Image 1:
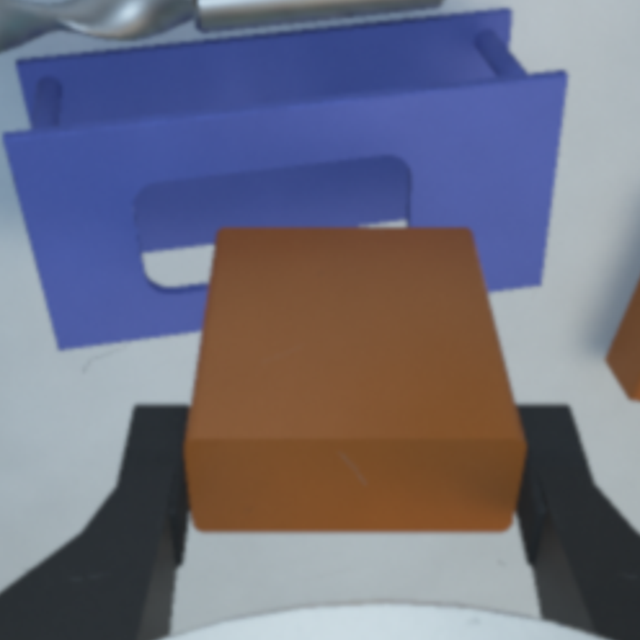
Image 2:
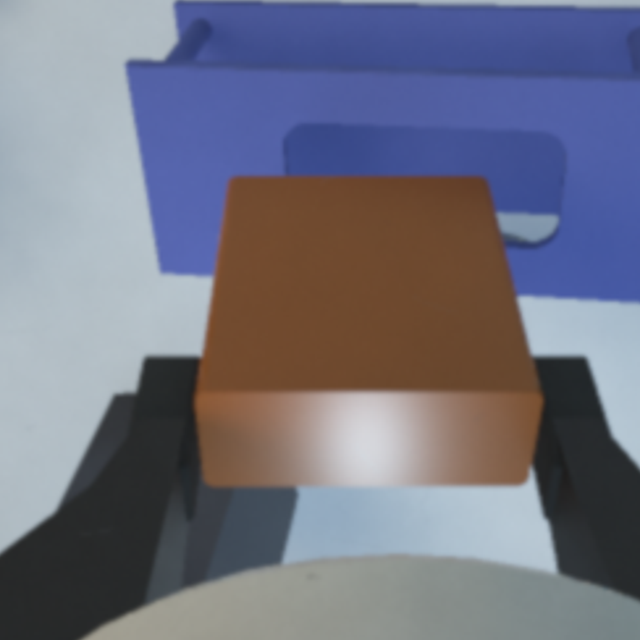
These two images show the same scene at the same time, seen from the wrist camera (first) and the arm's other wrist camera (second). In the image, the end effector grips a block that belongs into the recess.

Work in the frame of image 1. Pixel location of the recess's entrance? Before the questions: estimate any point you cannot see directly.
(276, 226)

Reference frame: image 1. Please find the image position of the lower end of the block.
(343, 270)

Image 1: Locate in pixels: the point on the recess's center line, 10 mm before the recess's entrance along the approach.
(284, 255)

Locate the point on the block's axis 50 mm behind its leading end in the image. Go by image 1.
(352, 465)

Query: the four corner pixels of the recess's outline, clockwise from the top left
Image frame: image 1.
(128, 185), (411, 151), (409, 263), (149, 297)

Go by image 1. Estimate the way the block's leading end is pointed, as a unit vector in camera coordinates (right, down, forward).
[0.00, -0.60, 0.80]

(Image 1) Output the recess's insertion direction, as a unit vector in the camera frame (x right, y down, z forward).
[-0.16, -0.61, 0.77]

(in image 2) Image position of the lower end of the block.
(357, 220)

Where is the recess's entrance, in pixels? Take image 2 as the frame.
(421, 187)

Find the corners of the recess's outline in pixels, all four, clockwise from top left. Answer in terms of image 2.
(281, 121), (569, 132), (556, 250), (289, 236)

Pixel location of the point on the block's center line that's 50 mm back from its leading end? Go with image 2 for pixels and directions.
(366, 418)

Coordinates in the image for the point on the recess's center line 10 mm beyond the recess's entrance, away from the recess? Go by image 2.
(416, 214)

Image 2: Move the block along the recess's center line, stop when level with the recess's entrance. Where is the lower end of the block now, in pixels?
(368, 178)

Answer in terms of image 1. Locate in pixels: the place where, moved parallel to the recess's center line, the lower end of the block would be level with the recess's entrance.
(329, 226)

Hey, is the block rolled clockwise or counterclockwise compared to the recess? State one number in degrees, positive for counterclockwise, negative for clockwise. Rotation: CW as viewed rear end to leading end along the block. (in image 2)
-3

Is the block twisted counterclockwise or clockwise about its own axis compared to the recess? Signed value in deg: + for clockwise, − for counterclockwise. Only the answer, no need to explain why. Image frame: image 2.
3

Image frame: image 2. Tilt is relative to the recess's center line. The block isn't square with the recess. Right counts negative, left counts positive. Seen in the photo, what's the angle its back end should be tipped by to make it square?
9°

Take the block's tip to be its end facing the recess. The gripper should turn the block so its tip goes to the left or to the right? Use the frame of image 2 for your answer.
So the tip goes to the right.
